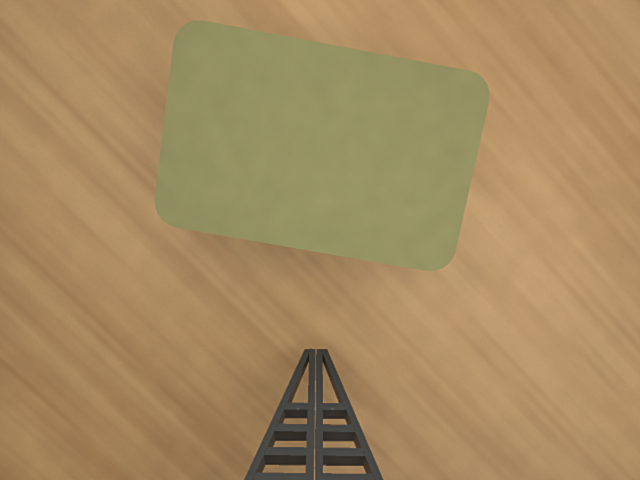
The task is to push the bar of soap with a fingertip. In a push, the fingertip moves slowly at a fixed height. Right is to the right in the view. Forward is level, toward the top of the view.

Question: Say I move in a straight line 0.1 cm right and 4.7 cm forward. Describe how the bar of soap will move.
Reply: It slides along with almost no turn.
